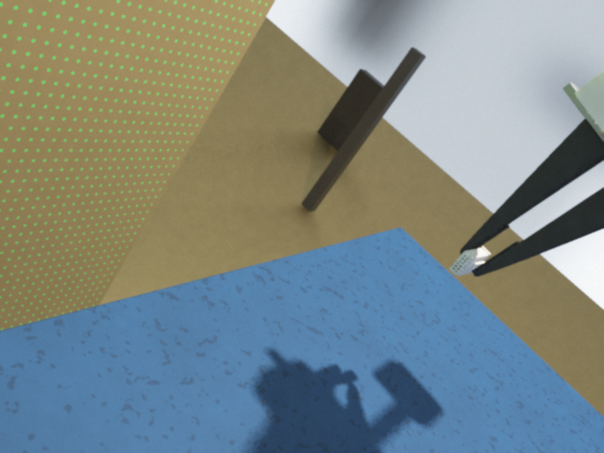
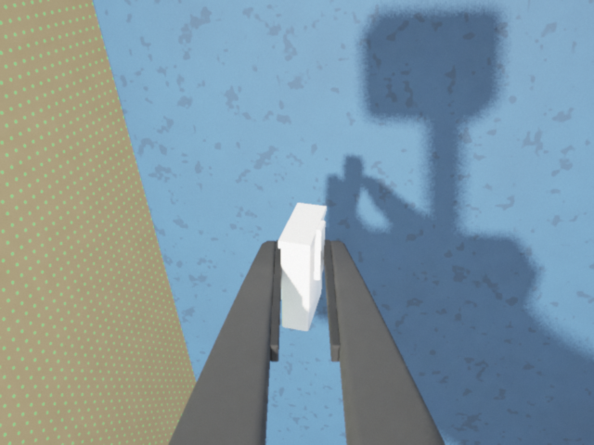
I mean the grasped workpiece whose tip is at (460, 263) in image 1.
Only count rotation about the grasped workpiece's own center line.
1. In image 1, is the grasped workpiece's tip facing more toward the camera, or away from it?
Toward
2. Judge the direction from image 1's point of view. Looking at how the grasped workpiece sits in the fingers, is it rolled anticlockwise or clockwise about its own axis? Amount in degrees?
Anticlockwise, 14 degrees
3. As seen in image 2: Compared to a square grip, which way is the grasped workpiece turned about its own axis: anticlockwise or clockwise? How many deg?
Clockwise, 14 degrees
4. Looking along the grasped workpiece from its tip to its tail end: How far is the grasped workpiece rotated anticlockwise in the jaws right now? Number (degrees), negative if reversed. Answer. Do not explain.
14
